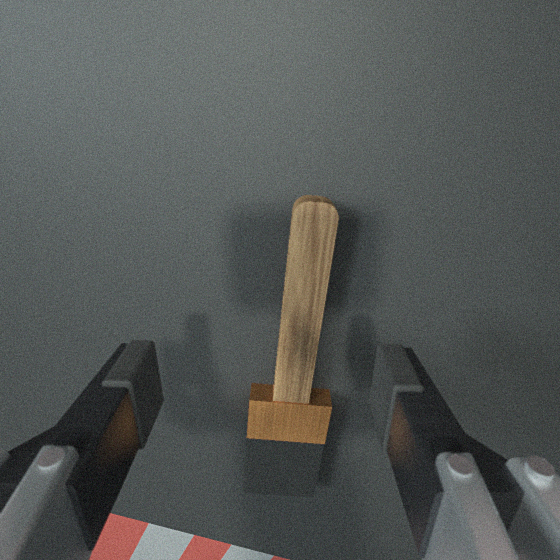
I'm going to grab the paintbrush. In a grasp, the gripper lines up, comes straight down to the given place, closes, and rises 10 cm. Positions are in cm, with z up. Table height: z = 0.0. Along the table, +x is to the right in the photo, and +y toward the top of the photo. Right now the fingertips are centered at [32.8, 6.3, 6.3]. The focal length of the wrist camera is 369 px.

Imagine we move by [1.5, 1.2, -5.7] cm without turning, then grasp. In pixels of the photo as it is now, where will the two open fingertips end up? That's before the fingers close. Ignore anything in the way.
[231, 265] and [383, 267]

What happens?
It's held firmly, and lifts cleanly.
